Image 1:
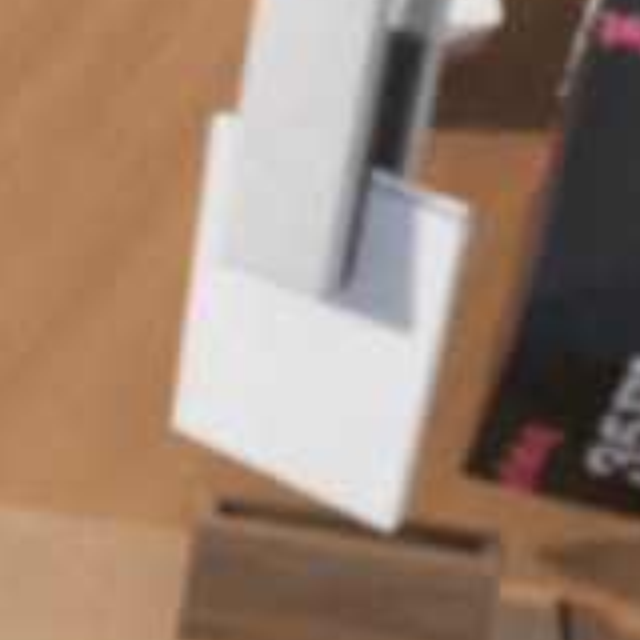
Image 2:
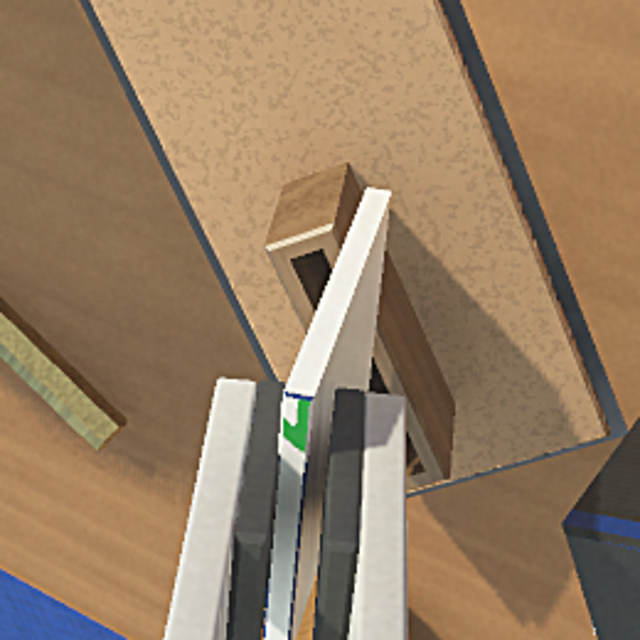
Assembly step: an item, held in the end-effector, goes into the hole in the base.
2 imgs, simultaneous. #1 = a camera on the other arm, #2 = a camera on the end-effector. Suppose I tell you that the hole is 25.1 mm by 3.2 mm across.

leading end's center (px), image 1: (284, 473)
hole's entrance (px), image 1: (350, 526)
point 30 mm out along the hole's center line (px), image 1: (415, 224)
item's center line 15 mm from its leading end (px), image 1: (309, 336)
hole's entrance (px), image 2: (359, 368)
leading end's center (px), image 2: (366, 309)
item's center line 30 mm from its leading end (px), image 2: (291, 517)
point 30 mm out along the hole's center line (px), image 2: (324, 573)
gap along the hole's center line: 2 mm
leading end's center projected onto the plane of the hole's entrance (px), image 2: (368, 296)
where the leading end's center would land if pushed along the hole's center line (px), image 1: (280, 495)
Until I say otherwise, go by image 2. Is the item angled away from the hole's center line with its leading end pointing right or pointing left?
right
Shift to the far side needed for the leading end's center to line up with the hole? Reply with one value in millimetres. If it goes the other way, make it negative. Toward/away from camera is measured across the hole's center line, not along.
8
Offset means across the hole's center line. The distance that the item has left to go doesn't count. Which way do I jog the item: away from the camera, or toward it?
away
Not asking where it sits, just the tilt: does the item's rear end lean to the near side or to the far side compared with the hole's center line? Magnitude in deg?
far side, 3 deg
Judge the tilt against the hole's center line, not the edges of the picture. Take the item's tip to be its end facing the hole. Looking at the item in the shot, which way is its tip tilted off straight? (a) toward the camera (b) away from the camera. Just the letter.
a
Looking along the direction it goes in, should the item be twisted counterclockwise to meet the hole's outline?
Yes.
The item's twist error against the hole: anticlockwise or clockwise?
The twist error is clockwise.
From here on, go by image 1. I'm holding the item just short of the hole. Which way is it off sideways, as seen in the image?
Left.
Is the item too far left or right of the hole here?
left
